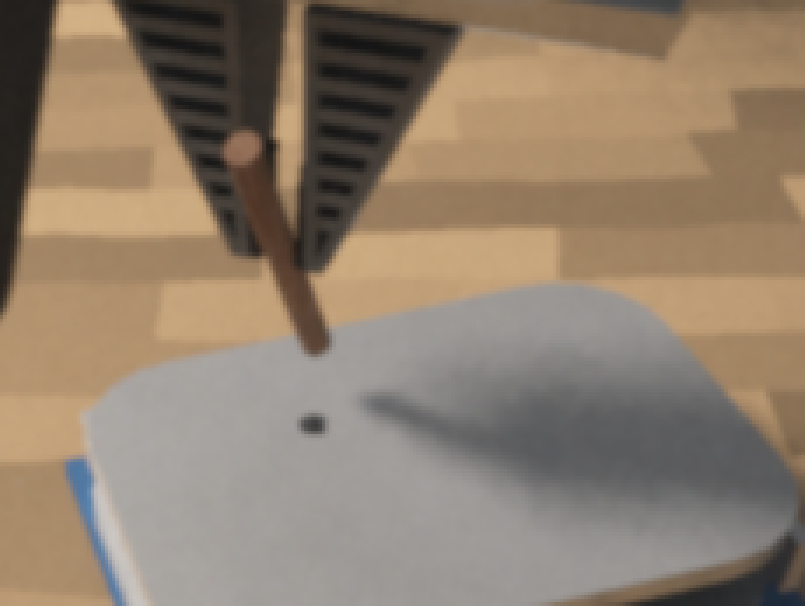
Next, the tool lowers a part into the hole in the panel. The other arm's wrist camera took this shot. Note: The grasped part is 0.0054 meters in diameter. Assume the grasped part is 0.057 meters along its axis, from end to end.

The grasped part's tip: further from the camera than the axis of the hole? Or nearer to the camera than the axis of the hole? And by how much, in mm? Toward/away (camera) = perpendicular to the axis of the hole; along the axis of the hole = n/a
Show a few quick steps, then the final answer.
Leading end at (316, 342), hole at (314, 424)
Gap along the axis ≈ 12.1 mm
Pushed straight in, it lands at (312, 397)
Its miss has a component of 27.1 px further from the camera
Scale that way ≈ 3.59 px/mm
Offset = 27.1 / 3.59 = 7.5 mm
So: 7.5 mm further
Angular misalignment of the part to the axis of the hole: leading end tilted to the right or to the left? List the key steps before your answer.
Leading end at (316, 342)
50 mm back along its center line: (254, 178)
If it were straight, that would be at (334, 69)
The difference has a component of 71.6 px to the left
At about 6.84 px/mm, that's 71.6 / 6.84 = 10.5 mm
Its back end leans asin(10.5 / 50) = 12° that way, so its leading end points to the right
So: right
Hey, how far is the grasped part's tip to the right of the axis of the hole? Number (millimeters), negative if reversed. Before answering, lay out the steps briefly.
Leading end at (316, 342), hole at (314, 424)
Gap along the axis ≈ 12.1 mm
Pushed straight in, it lands at (312, 397)
Its miss has a component of 3.8 px to the left
Scale that way ≈ 5.64 px/mm
Offset = 3.8 / 5.64 = 0.7 mm
So: -0.7
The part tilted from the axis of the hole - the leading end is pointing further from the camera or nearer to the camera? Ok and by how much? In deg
25 degrees further
